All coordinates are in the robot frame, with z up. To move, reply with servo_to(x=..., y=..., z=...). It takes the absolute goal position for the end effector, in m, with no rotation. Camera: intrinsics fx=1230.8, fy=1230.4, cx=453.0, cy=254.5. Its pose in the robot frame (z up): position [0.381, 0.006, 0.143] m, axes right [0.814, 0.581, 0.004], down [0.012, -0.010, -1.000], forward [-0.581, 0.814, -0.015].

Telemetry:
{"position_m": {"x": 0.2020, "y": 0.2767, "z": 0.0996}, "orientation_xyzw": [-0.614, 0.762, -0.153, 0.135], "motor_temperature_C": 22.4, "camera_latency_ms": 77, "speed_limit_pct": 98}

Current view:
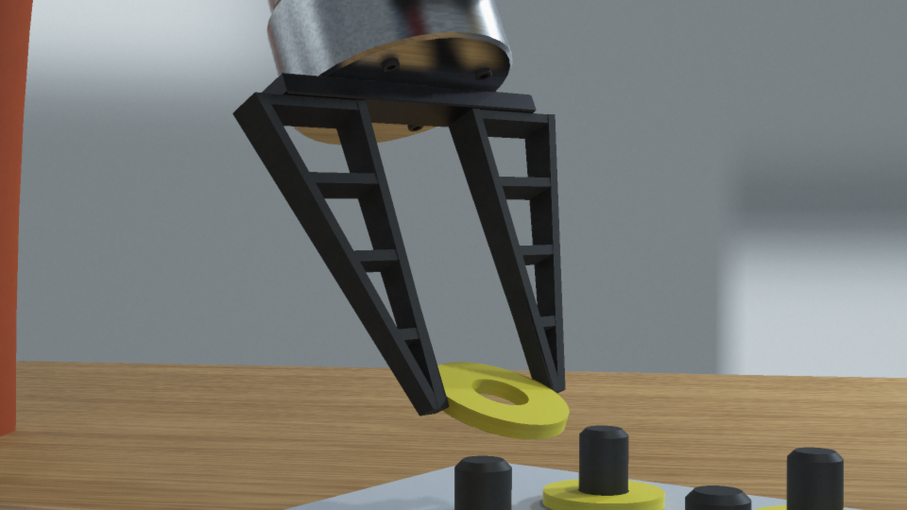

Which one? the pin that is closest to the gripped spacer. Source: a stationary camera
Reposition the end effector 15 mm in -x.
servo_to(x=0.1870, y=0.2767, z=0.0996)
